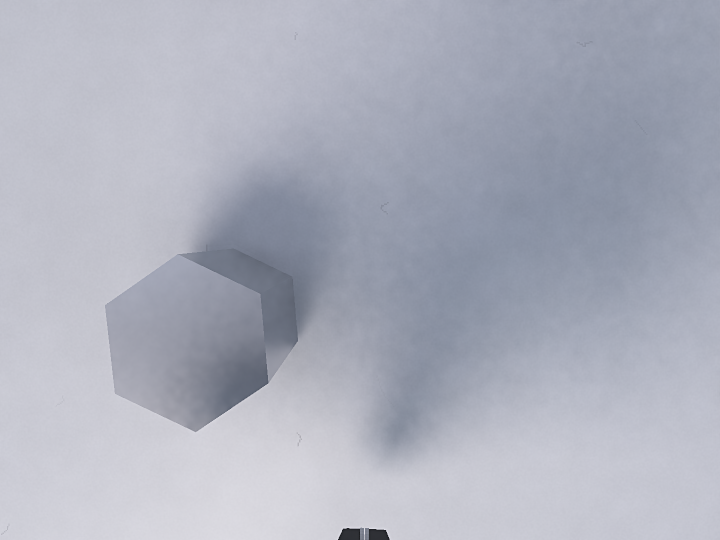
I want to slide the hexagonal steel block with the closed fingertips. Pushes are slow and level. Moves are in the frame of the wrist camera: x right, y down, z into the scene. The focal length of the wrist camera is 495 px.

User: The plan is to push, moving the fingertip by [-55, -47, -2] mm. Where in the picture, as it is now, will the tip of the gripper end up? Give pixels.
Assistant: [155, 360]

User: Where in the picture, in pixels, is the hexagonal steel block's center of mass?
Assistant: [217, 326]

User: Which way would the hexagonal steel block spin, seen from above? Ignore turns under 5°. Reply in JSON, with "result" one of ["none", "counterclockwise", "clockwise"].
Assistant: {"result": "clockwise"}

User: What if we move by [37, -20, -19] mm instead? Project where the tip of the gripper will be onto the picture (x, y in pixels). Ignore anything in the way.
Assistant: [527, 492]
